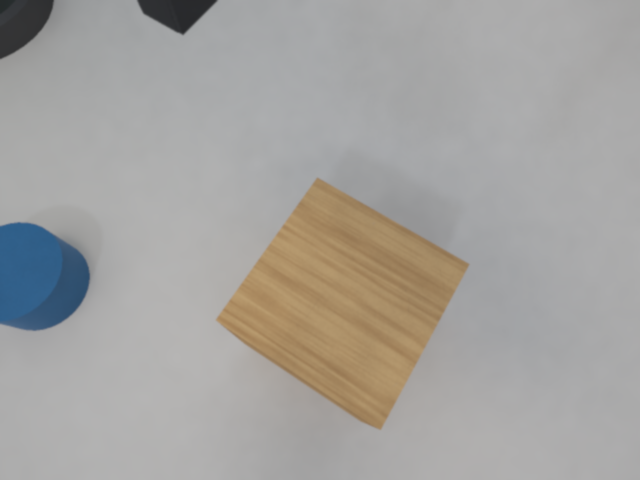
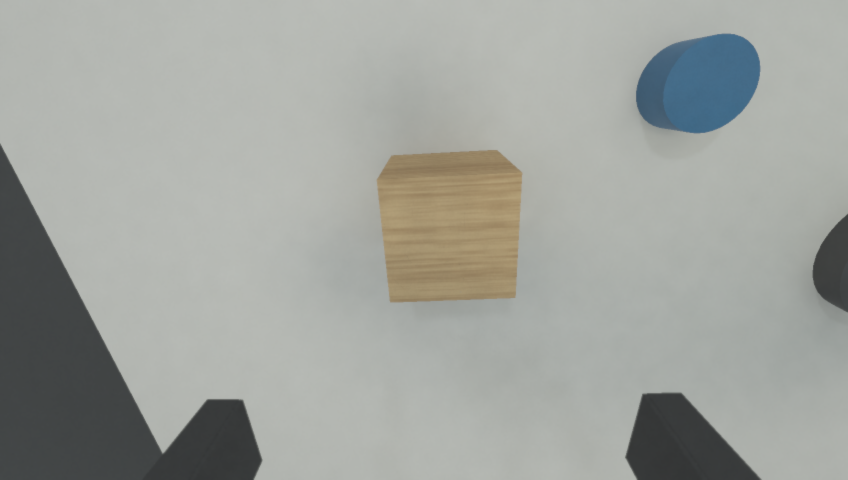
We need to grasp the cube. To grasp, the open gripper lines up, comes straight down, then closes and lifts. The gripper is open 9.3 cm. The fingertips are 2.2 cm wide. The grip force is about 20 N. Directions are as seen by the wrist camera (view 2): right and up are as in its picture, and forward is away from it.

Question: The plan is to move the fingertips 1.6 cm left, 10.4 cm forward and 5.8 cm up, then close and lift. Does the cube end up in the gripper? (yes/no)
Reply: no

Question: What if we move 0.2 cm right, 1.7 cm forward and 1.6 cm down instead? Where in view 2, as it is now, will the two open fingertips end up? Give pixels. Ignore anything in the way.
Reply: [289, 453] and [605, 450]

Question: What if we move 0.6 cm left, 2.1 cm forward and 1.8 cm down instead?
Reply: [265, 454] and [570, 451]

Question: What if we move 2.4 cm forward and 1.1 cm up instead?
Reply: [290, 355] and [586, 350]
